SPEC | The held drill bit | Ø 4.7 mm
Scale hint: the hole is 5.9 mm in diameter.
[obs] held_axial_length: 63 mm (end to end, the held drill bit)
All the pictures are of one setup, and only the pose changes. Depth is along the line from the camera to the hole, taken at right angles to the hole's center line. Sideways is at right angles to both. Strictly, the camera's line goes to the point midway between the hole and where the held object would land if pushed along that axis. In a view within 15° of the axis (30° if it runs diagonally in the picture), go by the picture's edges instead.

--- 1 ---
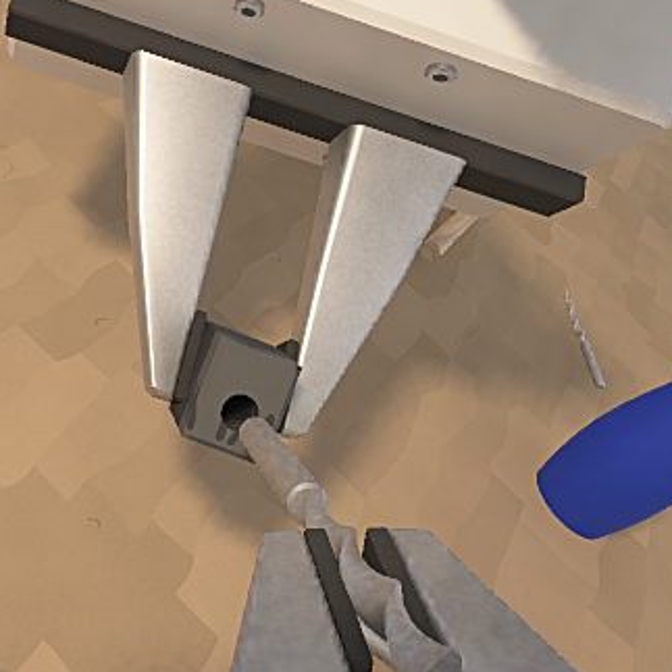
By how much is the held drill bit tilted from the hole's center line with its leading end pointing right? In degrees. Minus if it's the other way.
0
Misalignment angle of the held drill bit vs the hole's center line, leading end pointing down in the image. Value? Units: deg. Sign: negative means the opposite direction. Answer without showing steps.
0
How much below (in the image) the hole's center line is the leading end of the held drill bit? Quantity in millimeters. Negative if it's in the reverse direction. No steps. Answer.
0.0
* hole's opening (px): [239, 413]
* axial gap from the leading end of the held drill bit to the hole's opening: 10.7 mm

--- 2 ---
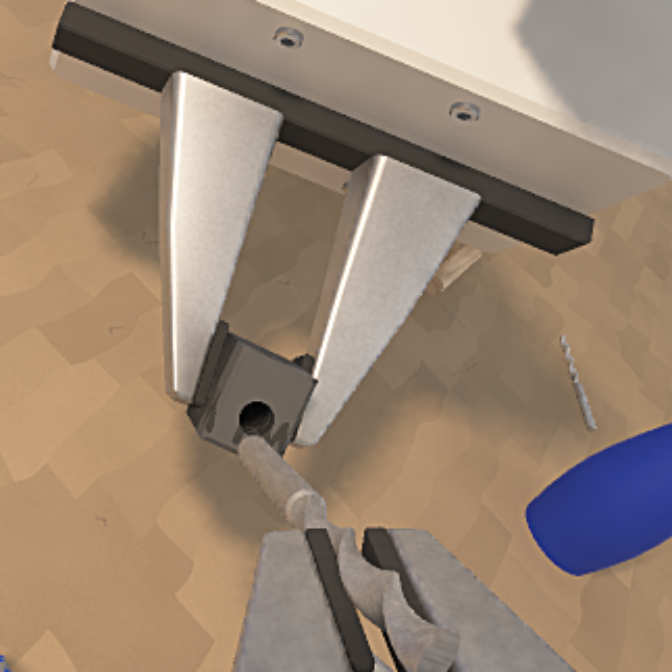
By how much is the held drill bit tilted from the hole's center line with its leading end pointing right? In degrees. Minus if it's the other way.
0
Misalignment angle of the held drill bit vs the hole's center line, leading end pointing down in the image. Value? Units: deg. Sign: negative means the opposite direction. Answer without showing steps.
3
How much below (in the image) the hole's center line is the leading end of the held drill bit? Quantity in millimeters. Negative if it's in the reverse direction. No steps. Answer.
-0.1
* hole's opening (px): [256, 419]
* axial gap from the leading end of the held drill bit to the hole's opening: 18.3 mm

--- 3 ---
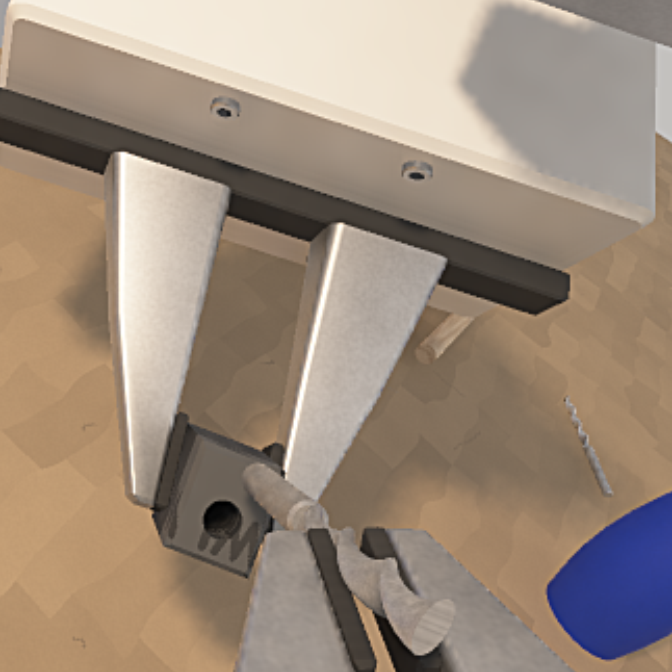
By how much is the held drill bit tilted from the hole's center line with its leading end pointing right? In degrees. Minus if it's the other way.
1
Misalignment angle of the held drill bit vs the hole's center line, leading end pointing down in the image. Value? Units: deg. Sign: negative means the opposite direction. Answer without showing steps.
3
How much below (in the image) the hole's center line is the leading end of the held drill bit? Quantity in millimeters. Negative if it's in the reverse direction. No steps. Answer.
-7.3
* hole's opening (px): [222, 520]
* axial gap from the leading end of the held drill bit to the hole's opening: 6.6 mm

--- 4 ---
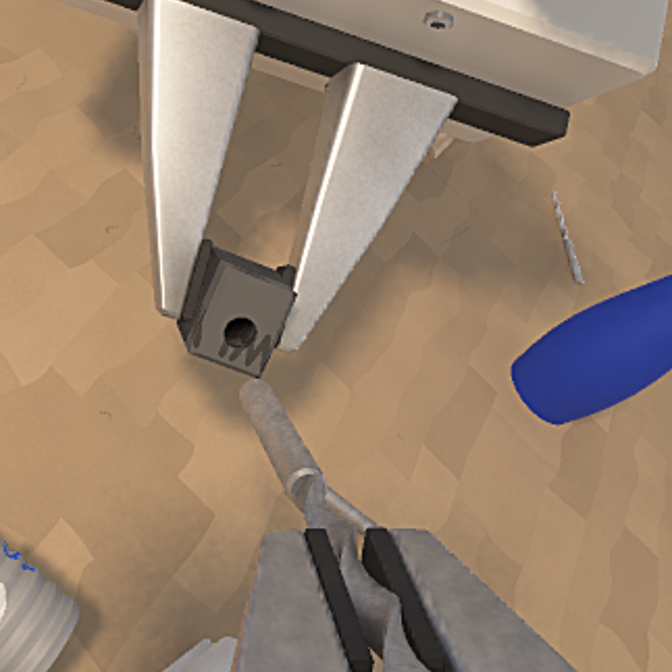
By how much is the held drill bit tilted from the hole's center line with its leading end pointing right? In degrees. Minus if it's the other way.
0
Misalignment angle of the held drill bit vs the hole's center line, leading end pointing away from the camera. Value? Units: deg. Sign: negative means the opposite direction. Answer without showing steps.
0
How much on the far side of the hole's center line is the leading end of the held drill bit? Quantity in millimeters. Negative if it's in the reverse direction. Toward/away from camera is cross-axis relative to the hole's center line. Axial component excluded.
-2.1
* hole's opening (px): [240, 333]
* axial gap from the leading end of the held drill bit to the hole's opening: 28.6 mm

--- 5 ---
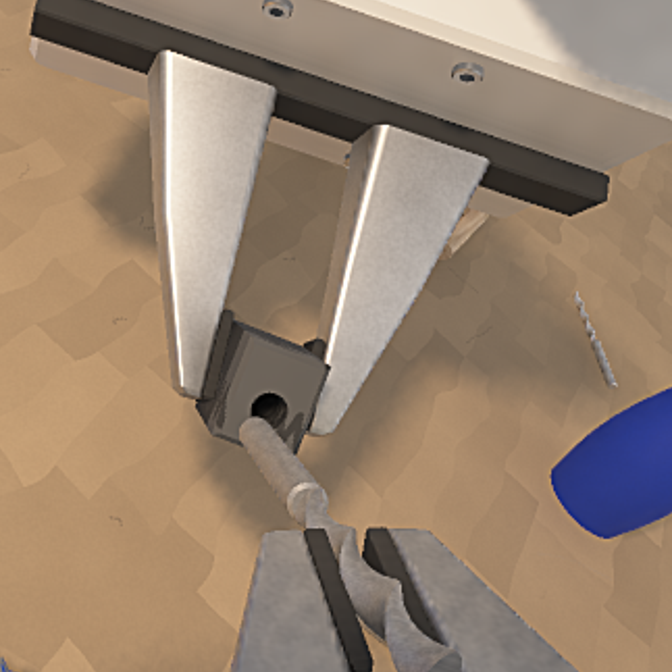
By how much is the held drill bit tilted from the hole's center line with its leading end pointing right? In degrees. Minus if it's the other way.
0
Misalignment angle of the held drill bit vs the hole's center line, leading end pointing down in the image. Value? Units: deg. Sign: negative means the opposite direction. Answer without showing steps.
0
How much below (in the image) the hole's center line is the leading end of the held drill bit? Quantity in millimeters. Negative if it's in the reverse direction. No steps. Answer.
0.1
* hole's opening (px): [269, 411]
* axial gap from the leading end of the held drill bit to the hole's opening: 11.1 mm
